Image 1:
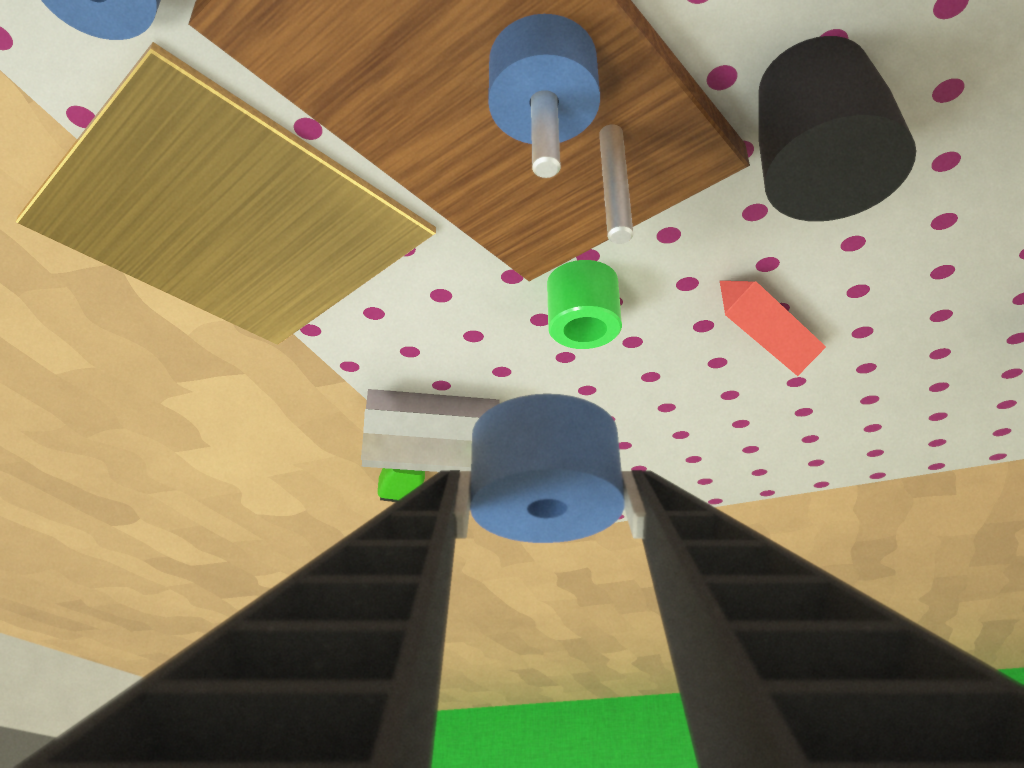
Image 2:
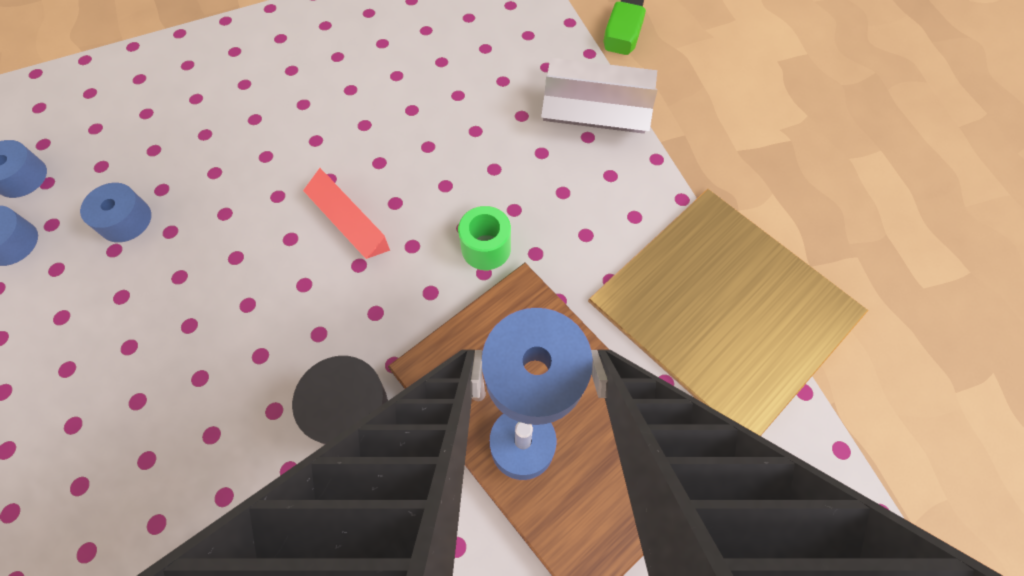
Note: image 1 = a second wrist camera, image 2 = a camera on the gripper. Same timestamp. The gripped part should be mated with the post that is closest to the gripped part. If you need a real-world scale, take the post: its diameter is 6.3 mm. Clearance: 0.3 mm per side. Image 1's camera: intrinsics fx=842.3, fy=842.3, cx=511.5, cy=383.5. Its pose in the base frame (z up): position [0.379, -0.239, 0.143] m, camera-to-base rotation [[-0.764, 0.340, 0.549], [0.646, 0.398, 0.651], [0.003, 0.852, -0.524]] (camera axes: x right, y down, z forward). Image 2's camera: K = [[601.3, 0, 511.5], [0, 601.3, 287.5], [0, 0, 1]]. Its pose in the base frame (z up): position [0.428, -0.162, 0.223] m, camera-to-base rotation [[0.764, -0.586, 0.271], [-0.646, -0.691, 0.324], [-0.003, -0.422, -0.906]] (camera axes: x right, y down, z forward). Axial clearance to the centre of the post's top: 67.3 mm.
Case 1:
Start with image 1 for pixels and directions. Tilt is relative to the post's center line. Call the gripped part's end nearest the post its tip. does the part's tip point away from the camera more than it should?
yes

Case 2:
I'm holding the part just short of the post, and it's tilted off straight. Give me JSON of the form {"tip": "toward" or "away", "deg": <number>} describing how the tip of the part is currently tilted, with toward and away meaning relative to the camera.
{"tip": "away", "deg": 5.0}

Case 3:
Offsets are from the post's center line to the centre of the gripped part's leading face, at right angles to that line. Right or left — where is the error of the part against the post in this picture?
Left
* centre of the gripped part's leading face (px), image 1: [544, 435]
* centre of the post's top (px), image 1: [546, 169]
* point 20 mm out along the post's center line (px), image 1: [548, 237]
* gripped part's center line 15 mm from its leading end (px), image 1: [547, 508]
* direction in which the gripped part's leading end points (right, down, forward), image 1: [-0.01, -0.80, 0.60]
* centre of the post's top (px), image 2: [523, 428]
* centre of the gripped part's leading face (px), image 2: [535, 373]
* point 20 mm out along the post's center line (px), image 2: [524, 416]
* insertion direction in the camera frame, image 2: [0.00, 0.42, 0.91]
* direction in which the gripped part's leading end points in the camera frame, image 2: [0.01, 0.34, 0.94]
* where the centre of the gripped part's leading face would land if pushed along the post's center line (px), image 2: [529, 427]
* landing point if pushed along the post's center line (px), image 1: [537, 170]

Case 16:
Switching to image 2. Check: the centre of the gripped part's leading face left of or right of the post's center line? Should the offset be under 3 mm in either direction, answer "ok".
ok
